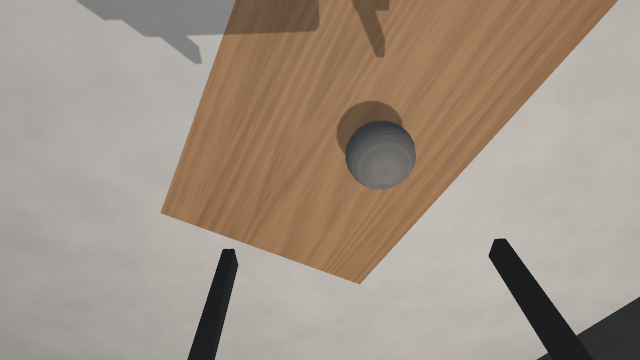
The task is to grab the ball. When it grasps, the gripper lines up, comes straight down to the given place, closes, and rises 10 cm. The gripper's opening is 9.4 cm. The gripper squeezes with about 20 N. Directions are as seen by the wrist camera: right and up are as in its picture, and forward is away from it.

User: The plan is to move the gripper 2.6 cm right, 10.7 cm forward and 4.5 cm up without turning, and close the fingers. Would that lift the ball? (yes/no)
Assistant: yes
